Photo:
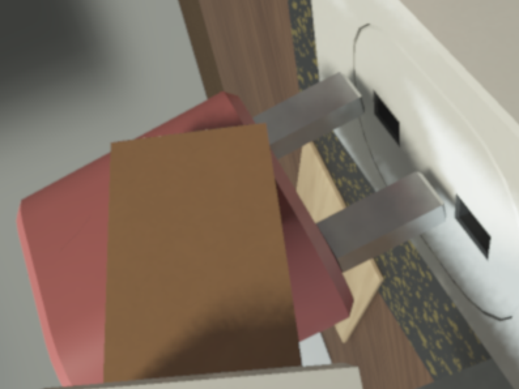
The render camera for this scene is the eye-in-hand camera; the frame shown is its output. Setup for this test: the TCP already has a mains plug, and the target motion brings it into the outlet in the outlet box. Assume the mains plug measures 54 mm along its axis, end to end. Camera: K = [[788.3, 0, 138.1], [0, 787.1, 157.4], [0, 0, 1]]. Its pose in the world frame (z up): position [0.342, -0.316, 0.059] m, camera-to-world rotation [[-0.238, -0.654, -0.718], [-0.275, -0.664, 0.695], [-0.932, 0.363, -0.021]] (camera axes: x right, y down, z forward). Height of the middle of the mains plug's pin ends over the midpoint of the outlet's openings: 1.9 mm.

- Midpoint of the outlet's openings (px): [426, 168]
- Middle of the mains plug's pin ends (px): [391, 139]
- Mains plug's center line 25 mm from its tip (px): [233, 221]
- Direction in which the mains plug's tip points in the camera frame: [0.88, -0.47, -0.10]
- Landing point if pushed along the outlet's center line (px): [404, 134]
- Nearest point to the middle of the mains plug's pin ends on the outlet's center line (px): [413, 173]

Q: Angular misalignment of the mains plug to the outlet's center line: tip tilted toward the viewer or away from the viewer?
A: Toward

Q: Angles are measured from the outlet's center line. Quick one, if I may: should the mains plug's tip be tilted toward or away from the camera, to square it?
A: Away

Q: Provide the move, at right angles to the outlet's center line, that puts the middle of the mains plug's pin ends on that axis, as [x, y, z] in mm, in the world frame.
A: [-1.2, -5.9, 0.0]

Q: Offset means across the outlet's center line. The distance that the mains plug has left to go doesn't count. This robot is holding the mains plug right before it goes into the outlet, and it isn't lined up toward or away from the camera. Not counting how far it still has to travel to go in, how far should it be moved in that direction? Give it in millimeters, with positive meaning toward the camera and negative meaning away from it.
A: +3 mm

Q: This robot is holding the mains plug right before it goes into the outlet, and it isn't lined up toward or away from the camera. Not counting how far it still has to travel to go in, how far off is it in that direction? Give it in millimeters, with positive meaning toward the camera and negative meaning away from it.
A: -3 mm

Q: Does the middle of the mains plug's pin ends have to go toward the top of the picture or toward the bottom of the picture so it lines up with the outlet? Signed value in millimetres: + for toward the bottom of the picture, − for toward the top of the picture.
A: 5

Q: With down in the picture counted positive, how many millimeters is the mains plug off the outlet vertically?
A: -5 mm

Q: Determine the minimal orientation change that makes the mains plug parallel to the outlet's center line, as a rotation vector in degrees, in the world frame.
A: [0, 10, 0]

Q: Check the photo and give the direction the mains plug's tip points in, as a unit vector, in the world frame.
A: [0.17, 0.00, -0.99]

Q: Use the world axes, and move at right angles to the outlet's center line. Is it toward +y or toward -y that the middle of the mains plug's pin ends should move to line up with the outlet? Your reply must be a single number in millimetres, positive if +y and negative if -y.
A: -6

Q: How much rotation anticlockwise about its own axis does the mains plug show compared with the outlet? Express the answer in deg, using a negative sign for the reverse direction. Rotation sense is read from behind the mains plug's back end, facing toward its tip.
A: -1

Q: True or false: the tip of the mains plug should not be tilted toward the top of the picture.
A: True

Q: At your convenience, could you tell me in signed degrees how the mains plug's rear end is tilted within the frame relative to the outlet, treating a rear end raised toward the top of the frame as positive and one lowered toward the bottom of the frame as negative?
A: -6°

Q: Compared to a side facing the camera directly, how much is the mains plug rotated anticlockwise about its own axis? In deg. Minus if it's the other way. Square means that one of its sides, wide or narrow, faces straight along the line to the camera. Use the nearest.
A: 36
